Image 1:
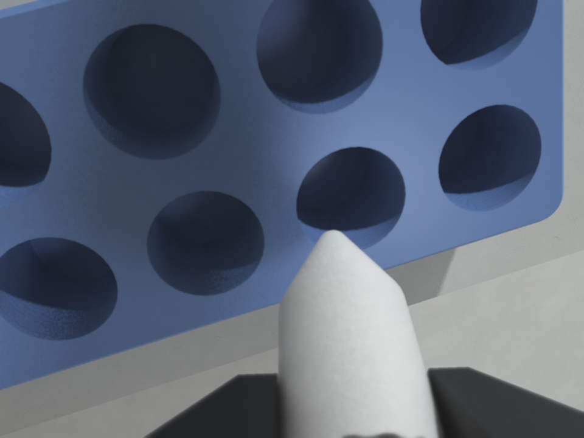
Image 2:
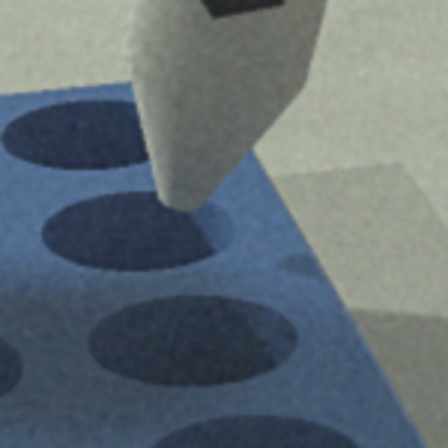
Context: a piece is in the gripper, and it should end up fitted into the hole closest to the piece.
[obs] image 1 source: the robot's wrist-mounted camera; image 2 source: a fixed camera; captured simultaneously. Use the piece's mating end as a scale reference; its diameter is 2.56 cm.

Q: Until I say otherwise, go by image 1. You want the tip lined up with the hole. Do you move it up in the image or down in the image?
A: up

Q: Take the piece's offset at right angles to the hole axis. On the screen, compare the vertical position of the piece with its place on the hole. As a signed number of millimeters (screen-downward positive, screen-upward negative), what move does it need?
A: -6.4 mm

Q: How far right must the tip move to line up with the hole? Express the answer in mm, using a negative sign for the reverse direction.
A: 6.9

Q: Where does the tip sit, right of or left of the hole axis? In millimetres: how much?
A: left, 6.9 mm

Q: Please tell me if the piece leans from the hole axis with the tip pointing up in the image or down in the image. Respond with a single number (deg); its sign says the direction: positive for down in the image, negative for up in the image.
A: -13

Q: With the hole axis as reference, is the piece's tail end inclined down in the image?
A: yes

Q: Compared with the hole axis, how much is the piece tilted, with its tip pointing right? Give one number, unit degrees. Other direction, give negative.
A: 9

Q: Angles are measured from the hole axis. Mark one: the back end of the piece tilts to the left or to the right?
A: left
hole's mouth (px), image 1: (351, 202)
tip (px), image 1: (332, 240)
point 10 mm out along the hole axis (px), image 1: (364, 217)
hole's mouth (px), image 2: (139, 230)
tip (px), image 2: (181, 198)
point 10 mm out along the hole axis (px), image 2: (137, 166)
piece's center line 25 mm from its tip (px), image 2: (218, 46)
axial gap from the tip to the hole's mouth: 7.9 mm
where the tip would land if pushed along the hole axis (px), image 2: (182, 249)
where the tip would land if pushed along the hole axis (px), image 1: (324, 227)

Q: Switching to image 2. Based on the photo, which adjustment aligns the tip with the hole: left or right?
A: left

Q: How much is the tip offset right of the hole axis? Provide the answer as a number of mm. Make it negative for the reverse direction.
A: 6.1

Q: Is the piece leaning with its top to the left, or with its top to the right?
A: Top to the right

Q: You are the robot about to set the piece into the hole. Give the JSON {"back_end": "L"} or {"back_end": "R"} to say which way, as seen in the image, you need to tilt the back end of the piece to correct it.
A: {"back_end": "L"}
